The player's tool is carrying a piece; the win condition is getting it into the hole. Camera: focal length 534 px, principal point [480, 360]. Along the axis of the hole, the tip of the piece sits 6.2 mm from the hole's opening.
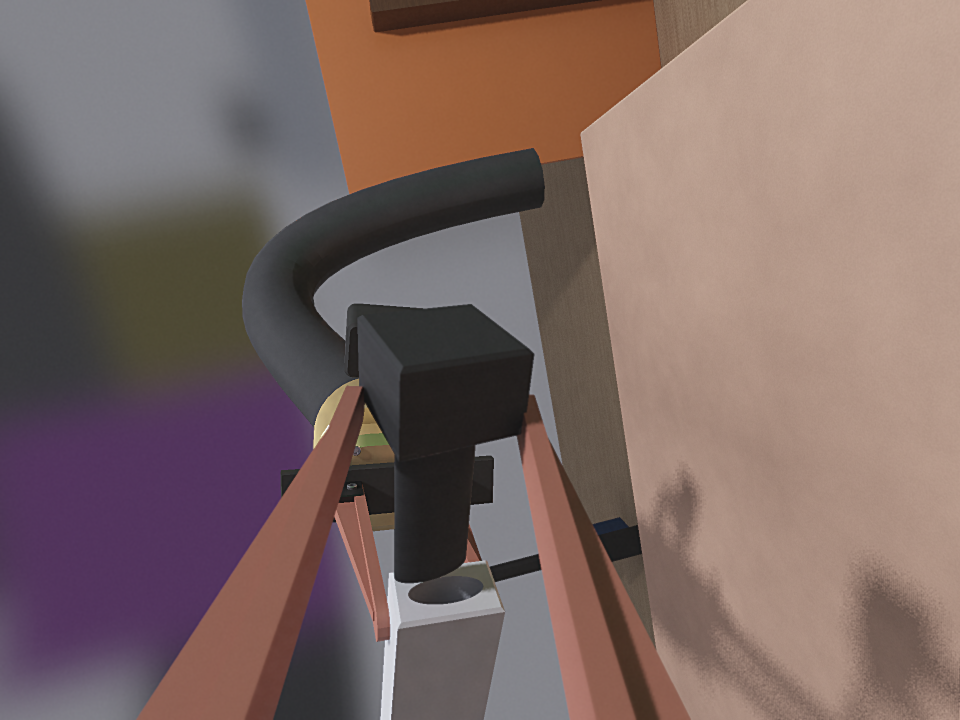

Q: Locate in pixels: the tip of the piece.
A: [431, 566]
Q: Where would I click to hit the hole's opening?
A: [446, 589]
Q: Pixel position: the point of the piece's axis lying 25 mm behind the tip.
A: [434, 494]
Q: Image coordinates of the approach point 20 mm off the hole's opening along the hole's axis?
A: [453, 535]
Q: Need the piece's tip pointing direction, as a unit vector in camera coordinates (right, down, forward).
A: [-0.07, 0.90, 0.43]
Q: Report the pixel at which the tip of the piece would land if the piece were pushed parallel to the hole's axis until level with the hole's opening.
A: [429, 582]
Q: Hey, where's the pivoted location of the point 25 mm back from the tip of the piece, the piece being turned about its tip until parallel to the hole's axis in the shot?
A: [438, 495]
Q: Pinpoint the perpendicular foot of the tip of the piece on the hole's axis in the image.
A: [448, 573]
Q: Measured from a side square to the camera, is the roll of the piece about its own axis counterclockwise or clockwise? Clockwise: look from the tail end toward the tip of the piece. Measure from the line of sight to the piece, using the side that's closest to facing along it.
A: counterclockwise
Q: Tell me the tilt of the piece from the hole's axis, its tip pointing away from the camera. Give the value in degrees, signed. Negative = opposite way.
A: 0
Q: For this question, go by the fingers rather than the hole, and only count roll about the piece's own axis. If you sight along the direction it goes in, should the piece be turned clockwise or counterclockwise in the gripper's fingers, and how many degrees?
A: Clockwise, 24 degrees
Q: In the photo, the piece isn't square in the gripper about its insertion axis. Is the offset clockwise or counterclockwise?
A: Counterclockwise
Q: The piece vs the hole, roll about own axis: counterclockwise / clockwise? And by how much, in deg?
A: 11 deg counterclockwise
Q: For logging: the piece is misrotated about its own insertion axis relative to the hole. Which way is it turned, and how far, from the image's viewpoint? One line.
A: counterclockwise 11 degrees
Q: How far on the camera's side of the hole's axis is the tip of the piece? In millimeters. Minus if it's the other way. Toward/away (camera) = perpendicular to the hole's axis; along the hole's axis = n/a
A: -1.8
